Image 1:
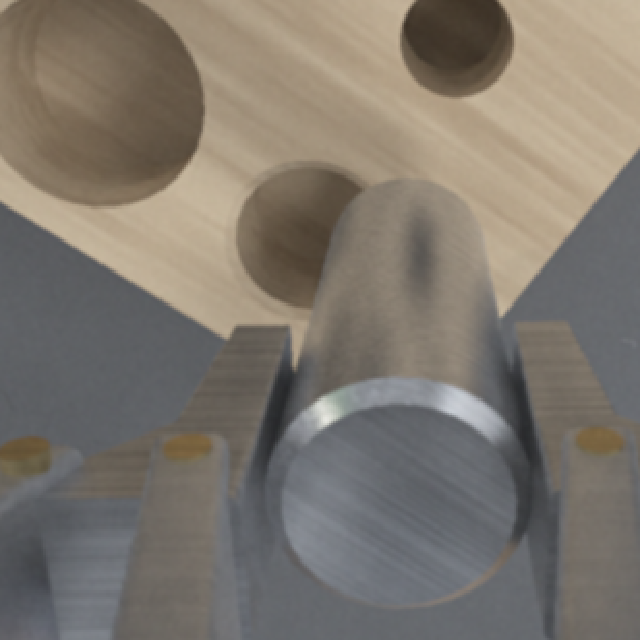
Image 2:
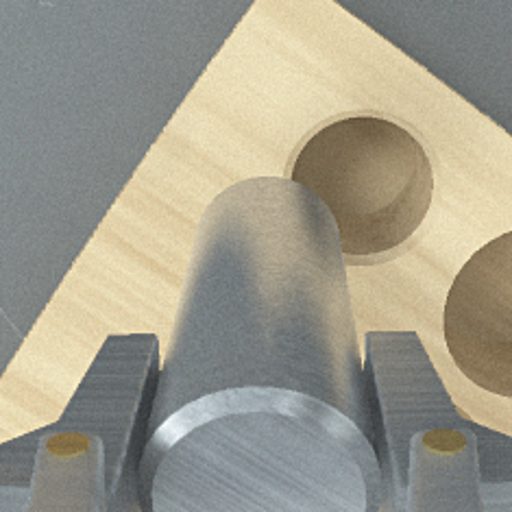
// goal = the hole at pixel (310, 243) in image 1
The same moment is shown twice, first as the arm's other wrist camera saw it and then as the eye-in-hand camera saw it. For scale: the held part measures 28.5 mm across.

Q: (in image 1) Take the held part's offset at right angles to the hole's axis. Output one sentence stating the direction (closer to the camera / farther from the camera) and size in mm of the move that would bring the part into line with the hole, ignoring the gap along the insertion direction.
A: Move it 9.5 mm farther from the camera.
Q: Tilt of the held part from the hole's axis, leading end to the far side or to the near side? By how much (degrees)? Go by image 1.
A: Far side, 1°
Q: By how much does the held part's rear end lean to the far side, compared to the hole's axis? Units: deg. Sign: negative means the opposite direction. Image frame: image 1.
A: -1
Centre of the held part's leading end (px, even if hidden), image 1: [408, 249]
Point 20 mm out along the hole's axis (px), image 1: [299, 278]
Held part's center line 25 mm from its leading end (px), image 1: [406, 296]
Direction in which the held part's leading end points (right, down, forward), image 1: [-0.03, -0.33, 0.94]
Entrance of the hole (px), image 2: [363, 189]
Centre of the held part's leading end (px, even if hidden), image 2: [267, 242]
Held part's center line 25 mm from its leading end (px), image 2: [265, 292]
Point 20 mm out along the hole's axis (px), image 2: [371, 216]
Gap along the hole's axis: 19.3 mm
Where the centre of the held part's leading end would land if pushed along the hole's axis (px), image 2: [268, 214]
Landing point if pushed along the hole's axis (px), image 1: [409, 217]
